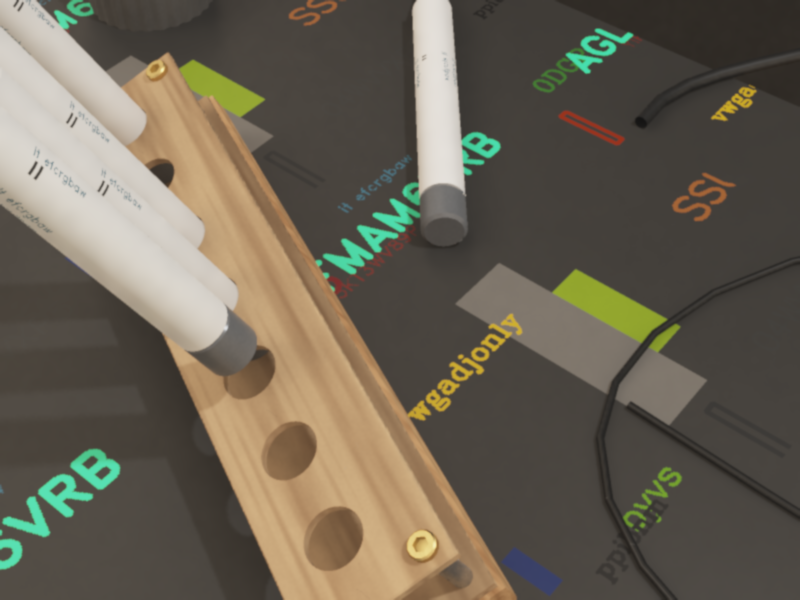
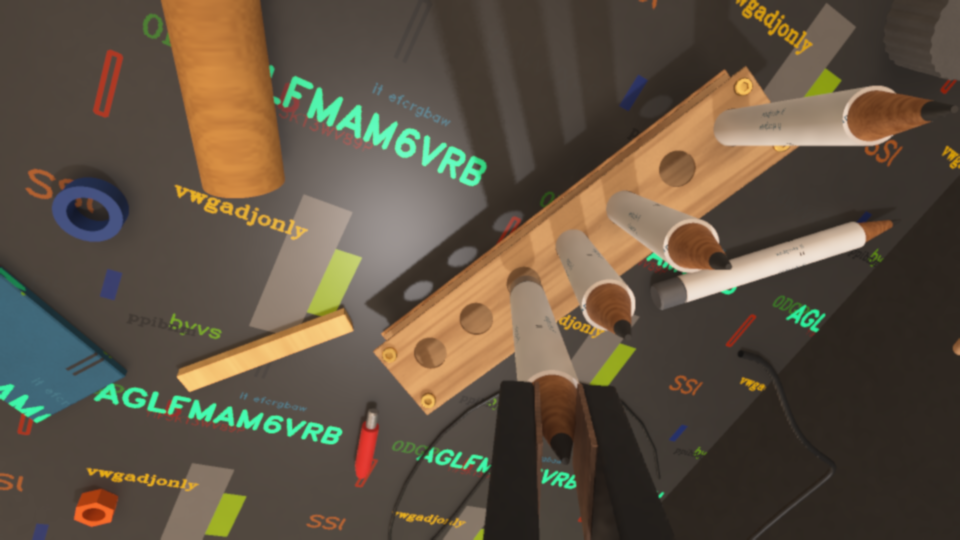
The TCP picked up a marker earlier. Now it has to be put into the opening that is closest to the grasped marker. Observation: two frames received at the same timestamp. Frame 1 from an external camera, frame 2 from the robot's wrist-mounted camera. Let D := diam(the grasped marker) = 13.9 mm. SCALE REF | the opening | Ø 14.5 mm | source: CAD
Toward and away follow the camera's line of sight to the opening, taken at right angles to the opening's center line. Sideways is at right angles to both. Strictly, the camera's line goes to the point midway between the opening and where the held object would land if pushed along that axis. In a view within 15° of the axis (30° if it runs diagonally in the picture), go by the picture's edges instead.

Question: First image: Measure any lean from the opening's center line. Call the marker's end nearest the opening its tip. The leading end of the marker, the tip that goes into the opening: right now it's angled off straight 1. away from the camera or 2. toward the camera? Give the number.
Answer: 2
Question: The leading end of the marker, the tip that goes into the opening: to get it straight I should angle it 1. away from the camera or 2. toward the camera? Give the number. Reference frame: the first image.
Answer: 1
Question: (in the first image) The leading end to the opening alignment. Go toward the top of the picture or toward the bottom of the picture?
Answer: down
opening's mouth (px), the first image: (249, 372)
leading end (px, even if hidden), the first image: (234, 351)
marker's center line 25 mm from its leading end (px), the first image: (172, 300)
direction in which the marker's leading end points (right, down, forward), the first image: [0.43, 0.48, 0.76]
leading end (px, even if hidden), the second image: (526, 291)
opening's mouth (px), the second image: (523, 283)
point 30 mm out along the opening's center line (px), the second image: (525, 302)
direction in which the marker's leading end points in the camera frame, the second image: [0.03, -0.17, 0.98]
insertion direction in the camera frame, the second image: [0.05, -0.21, 0.98]
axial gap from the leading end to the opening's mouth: 9.5 mm
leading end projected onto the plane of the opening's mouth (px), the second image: (525, 286)
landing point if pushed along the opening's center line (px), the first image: (254, 368)
